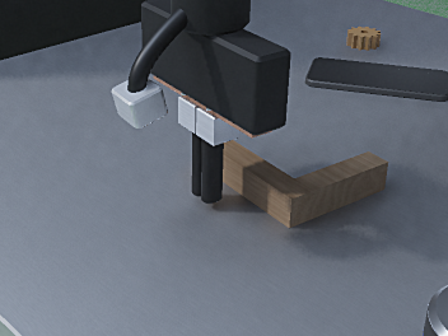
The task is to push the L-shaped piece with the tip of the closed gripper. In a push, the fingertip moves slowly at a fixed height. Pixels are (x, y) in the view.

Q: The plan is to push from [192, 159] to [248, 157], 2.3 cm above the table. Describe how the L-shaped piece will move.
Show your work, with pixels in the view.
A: In the view, it goes mostly right.
The center of mass is at [283, 178]. Projected to the push's height, it's at [284, 169].
The push's line passes above the center of mass.
Pushing right, above the center of mass, turns it clockwise.
Answer: It slides, and turns clockwise by about 15° (seen from above).
